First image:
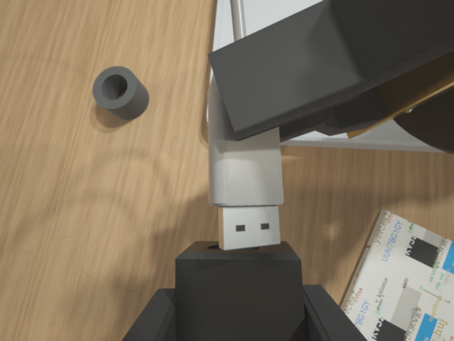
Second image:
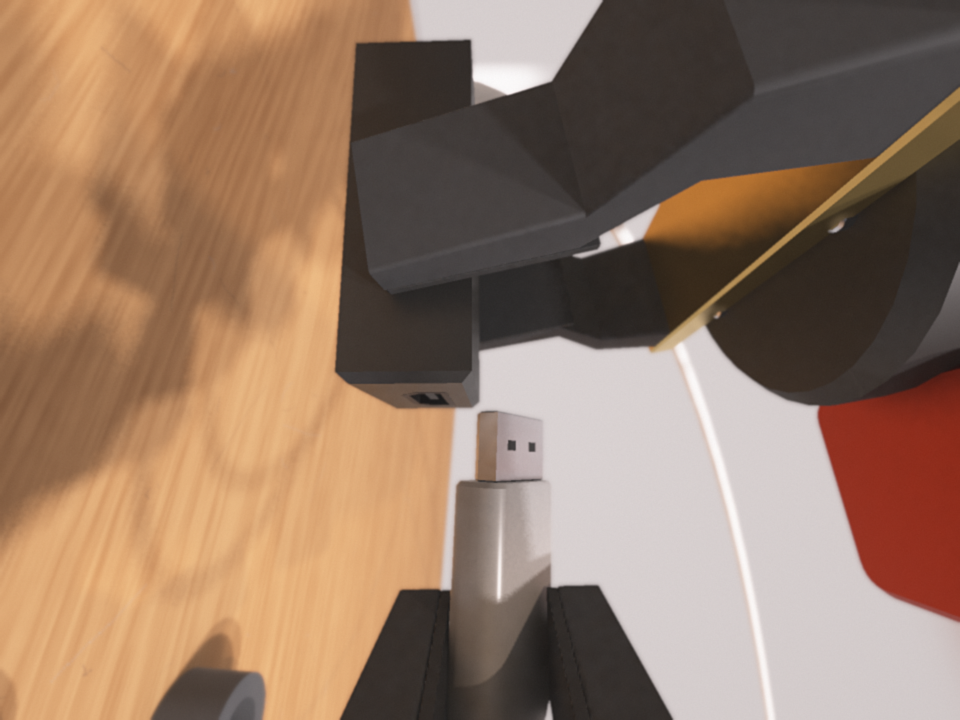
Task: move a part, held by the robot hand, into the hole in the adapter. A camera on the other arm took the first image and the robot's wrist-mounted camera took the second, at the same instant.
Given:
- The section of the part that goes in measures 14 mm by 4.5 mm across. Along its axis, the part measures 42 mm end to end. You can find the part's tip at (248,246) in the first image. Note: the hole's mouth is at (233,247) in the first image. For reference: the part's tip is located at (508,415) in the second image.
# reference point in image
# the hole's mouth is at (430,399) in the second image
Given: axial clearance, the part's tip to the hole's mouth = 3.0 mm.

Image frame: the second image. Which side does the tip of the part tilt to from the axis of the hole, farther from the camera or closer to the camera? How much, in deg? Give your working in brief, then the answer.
If it were straight, the part would be seen about 85° from end-on
It's seen about 85° from end-on
Its rear end leans 85 - 85 = 0°
=> 0°
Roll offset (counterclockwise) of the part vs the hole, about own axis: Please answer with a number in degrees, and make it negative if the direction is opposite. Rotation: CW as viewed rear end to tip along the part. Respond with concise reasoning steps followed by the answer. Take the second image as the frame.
Across its tip, its midline runs from (495,415) to (522,415)
Matched to the hole, that would run from (493,415) to (524,416)
So it's rolled about 30° counterclockwise
=> 30
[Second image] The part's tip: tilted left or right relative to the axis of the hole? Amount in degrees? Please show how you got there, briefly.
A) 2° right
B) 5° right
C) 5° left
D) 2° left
Tip at (508,415)
30 mm back along its center line: (503,648)
If it were straight, that would be at (512,648)
The difference has a component of 9.7 px left
At about 7.73 px/mm, that's 9.7 / 7.73 = 1.3 mm
Its rear end leans asin(1.3 / 30) = 2° that way, so its tip points right
=> A
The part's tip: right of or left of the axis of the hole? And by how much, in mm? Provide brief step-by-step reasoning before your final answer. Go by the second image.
Tip at (508,415), hole at (430,399)
Gap along the axis ≈ 3.0 mm
Pushed straight in, it lands at (508,394)
Its miss has a component of 78.2 px right
Scale that way ≈ 6.69 px/mm
Offset = 78.2 / 6.69 = 11.7 mm
=> right, 11.7 mm
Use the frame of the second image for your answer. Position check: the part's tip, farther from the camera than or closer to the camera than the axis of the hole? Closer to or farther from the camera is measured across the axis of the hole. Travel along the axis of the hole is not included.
closer
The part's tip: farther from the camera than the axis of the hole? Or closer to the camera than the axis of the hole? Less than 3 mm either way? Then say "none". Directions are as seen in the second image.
closer
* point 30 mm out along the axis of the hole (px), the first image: (230,142)
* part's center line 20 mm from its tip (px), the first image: (245,158)
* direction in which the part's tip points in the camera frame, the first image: [0.02, 0.99, -0.16]
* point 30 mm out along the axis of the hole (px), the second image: (426,611)
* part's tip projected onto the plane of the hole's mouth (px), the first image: (249,259)
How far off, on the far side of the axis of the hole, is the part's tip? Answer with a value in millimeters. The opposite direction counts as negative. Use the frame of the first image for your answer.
-12.2
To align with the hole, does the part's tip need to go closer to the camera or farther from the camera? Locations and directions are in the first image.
farther
